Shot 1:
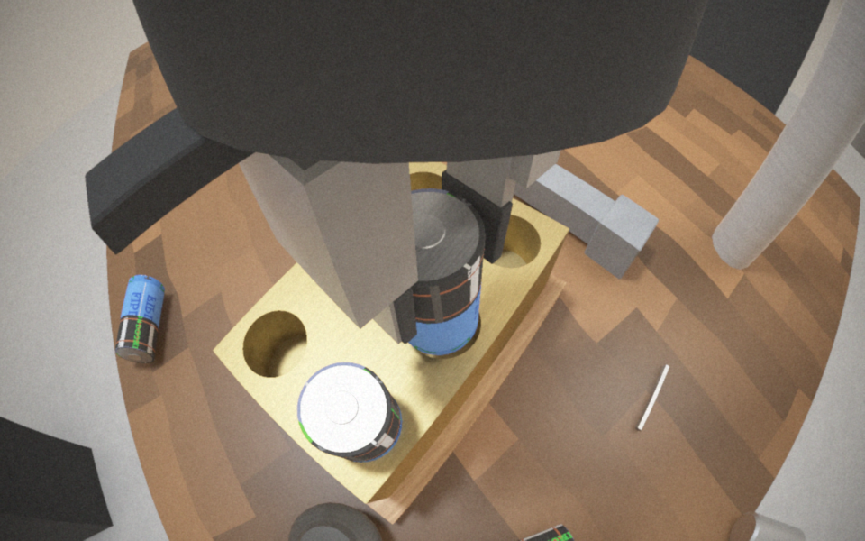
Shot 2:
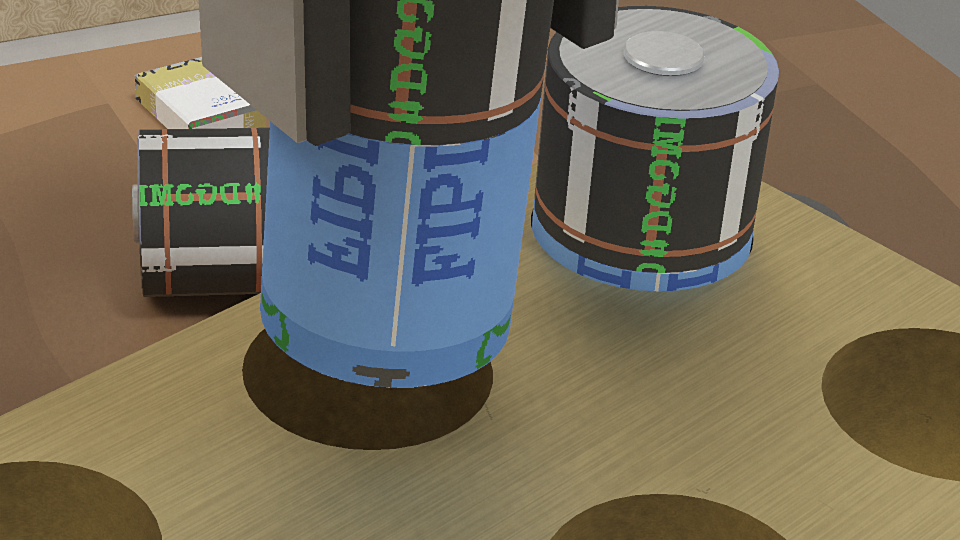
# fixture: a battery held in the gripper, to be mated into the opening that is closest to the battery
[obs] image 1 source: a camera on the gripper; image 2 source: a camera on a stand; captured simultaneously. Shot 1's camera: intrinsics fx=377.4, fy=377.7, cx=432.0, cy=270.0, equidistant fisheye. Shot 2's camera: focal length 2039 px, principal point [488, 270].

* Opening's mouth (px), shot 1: [442, 322]
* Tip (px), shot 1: [438, 317]
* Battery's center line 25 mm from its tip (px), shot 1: [434, 290]
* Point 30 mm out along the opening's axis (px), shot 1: [441, 289]
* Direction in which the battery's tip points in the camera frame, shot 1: [0.07, 0.49, 0.87]
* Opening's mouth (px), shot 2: [368, 370]
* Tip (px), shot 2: [385, 316]
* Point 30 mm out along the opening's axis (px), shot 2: [375, 179]
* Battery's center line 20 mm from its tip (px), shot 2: [397, 185]
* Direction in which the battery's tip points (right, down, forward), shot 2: [-0.11, 0.84, 0.53]
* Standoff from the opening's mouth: 8.3 mm
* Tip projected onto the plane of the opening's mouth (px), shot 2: [383, 366]
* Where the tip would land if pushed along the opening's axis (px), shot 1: [438, 325]

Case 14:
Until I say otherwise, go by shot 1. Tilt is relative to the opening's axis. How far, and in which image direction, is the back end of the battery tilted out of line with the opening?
2° to the left

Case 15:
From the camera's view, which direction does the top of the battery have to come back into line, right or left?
Right

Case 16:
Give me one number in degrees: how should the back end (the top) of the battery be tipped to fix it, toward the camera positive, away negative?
-2°

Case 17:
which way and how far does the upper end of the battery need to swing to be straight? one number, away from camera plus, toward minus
+2°

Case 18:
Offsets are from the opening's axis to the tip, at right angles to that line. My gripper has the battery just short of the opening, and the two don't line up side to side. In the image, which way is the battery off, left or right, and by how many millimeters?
Left, 1.8 mm

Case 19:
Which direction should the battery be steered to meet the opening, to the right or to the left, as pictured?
It should be steered to the right.

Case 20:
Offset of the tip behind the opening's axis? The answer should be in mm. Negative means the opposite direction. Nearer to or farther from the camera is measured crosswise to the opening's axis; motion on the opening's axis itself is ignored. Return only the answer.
-1.2

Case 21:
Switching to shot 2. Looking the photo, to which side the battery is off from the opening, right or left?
Right

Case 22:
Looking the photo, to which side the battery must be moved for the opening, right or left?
Left
